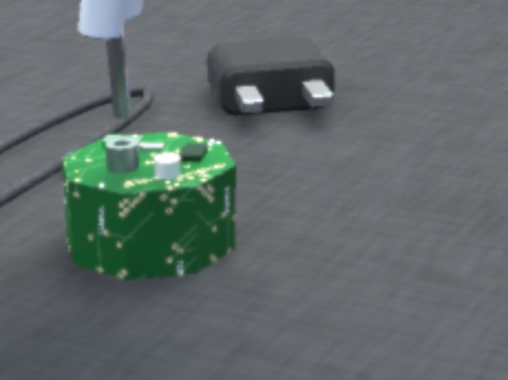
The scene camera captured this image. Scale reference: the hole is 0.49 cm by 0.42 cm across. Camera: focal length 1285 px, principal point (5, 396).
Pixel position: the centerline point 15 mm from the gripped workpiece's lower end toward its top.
(117, 62)

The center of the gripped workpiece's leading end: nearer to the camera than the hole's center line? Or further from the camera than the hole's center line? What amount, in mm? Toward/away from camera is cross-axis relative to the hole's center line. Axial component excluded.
0.9 mm further

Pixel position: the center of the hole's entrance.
(121, 143)

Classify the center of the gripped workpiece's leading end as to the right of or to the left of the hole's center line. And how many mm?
0.5 mm right

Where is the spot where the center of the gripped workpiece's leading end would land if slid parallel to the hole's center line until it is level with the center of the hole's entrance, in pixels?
(123, 141)

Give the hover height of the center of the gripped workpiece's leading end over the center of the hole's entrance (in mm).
6.9

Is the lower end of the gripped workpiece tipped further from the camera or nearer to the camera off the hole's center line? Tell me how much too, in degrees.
14.3° further

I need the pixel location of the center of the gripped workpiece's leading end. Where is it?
(122, 115)

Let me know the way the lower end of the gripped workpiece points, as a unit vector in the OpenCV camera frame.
[0.15, 0.71, 0.69]

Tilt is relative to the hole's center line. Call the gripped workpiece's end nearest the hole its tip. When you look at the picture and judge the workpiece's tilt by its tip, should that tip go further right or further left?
The tip should go further left.

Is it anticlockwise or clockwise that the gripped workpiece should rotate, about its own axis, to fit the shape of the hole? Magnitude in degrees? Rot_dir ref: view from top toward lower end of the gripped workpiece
Hard to tell from this view: somewhere between 7.0° clockwise and 48.0° anticlockwise. I'd look again from closer, or from another side.

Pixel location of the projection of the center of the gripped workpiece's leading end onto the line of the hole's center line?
(120, 116)

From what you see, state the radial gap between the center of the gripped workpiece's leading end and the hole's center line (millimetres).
1.0
